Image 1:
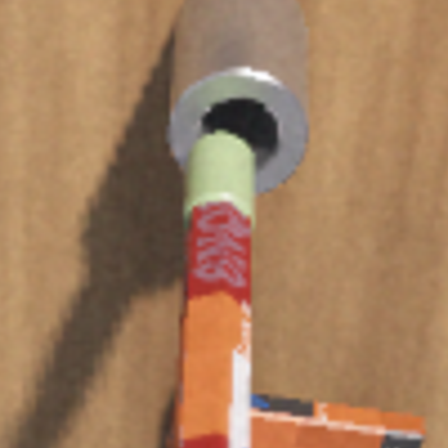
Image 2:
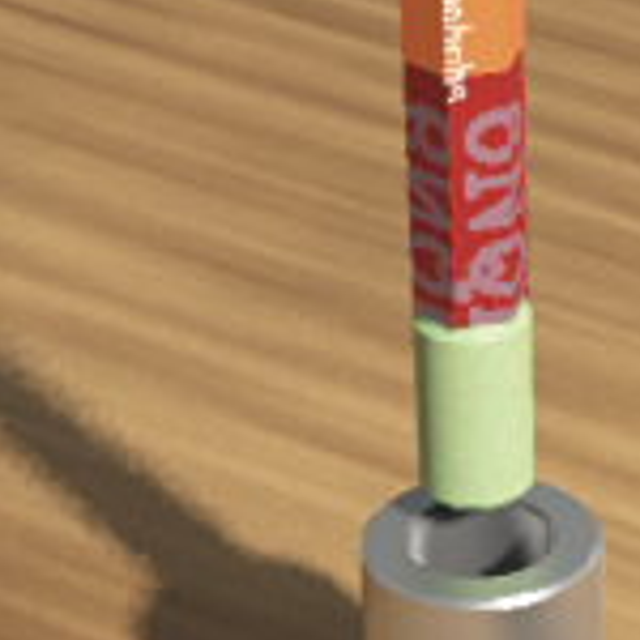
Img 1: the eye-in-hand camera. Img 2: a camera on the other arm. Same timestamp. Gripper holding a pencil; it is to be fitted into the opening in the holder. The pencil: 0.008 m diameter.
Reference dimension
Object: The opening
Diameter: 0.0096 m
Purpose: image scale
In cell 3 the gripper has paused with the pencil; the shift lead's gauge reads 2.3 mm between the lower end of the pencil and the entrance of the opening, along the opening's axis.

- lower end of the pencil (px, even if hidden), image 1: [220, 158]
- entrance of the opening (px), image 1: [238, 137]
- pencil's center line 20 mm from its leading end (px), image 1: [217, 253]
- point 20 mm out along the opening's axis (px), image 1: [236, 229]
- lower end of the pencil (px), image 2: [476, 487]
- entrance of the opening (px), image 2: [481, 535]
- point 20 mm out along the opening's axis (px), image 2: [473, 283]
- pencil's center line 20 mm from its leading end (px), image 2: [468, 233]
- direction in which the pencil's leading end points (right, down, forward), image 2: [-0.04, 0.85, 0.52]
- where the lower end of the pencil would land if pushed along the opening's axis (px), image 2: [477, 515]
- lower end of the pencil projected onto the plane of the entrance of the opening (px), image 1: [220, 148]
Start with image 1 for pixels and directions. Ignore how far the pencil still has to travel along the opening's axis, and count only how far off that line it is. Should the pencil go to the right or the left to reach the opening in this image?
The right
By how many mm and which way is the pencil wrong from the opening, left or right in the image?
2.1 mm left
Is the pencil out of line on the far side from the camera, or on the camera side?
On the far side from the camera, 1.6 mm.
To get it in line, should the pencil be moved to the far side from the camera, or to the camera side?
To the camera side, 1.6 mm.
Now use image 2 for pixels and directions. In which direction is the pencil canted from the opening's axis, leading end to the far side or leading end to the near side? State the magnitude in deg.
0.2° to the near side
